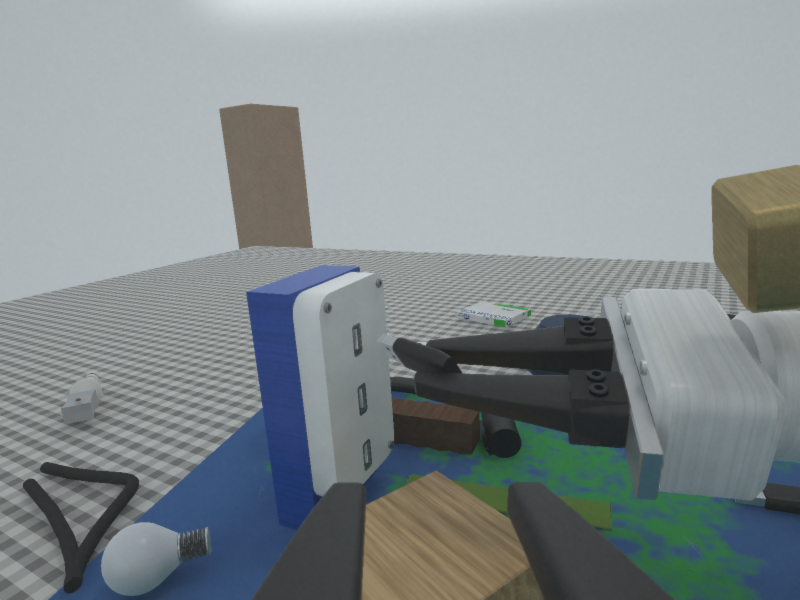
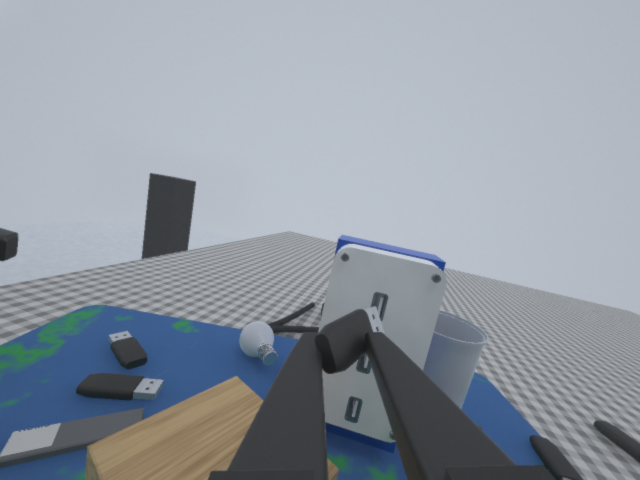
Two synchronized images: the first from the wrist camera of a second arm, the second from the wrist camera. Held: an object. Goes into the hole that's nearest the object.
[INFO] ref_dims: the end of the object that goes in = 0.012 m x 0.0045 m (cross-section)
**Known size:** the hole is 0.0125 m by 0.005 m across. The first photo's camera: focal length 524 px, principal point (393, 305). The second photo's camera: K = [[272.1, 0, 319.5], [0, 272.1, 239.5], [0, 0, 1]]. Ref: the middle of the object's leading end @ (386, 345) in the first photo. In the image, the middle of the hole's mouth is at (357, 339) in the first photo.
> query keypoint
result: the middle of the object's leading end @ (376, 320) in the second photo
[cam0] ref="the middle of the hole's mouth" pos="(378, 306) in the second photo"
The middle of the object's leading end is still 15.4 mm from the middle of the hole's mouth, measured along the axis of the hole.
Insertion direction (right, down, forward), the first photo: [-0.89, -0.06, 0.45]
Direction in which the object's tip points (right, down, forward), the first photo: [-0.62, -0.17, 0.76]
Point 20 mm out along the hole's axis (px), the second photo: (379, 323)
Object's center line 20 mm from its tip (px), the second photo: (355, 333)
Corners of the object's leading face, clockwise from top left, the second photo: (367, 308), (376, 306), (384, 333), (375, 334)
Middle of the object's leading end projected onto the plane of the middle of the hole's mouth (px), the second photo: (375, 307)
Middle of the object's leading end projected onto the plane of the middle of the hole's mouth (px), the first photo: (356, 342)

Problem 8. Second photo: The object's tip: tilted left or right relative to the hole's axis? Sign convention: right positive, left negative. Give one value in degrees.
24

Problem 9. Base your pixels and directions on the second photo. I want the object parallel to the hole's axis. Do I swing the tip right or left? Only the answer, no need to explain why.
Left

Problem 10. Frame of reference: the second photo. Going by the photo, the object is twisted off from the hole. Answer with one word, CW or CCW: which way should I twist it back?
CW

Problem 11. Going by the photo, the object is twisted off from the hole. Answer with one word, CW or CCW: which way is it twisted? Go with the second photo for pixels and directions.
CCW

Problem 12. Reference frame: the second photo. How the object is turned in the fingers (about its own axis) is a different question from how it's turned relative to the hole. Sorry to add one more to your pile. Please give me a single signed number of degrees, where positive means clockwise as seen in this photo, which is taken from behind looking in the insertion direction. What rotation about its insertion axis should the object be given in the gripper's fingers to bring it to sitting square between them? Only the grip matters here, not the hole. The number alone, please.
20

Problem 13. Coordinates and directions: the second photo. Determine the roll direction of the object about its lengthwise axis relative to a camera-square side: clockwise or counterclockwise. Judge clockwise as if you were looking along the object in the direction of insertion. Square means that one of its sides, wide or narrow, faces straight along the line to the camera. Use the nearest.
Clockwise

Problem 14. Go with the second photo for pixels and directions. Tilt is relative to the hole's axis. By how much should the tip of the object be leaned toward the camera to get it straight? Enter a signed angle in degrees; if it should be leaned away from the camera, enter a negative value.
8°

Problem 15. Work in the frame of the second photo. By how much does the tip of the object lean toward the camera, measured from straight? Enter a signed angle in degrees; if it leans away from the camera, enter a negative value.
-8°
